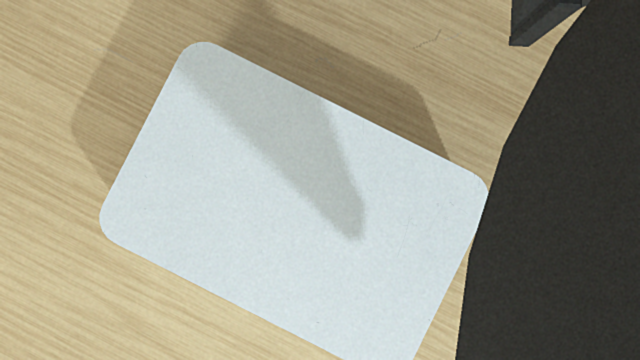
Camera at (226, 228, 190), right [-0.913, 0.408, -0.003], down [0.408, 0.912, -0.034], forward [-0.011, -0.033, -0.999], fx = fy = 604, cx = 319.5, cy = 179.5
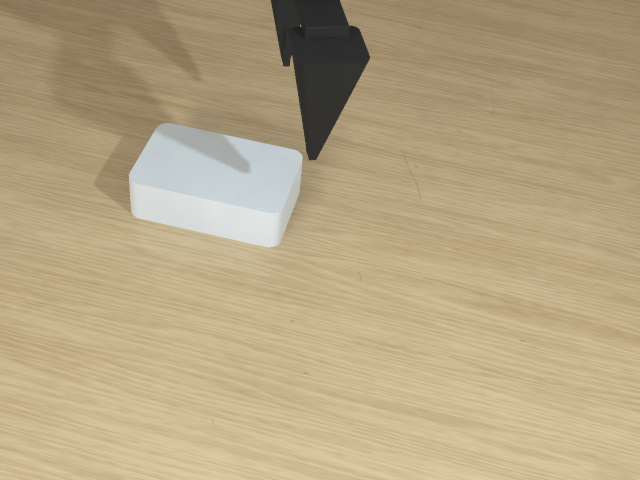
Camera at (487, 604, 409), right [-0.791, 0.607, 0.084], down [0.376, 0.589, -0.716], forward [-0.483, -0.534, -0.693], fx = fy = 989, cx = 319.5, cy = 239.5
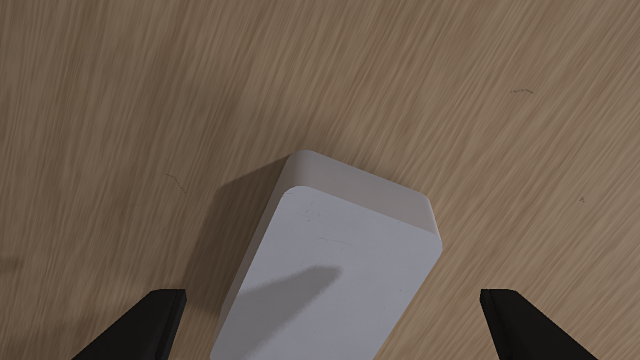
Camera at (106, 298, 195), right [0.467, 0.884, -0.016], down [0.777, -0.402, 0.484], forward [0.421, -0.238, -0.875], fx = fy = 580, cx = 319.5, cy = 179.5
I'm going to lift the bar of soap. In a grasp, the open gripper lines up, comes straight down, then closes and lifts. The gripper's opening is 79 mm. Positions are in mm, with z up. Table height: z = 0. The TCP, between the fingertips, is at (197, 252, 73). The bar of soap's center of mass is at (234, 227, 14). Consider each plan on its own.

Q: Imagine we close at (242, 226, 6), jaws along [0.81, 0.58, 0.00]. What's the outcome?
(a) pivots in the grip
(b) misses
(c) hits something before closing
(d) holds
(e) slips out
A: d

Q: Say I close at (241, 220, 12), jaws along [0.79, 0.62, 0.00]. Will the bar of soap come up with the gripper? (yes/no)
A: yes

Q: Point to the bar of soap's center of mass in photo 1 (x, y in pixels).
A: (296, 207)

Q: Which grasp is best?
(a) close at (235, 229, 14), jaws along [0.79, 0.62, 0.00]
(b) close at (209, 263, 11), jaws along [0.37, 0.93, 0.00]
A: (a)

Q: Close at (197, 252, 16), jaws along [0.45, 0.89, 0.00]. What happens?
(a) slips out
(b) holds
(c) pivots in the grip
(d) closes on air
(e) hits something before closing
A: a

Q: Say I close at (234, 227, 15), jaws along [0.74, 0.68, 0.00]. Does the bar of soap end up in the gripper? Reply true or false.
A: true

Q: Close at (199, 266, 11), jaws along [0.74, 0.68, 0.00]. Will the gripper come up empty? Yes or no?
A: Yes

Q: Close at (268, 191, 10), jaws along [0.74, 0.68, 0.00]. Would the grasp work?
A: No.

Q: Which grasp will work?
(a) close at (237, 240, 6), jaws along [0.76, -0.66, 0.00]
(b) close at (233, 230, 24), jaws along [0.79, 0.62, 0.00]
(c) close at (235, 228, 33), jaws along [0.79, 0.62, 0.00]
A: (b)

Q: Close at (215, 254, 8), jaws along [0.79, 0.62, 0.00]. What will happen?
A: It's held firmly, and lifts cleanly.
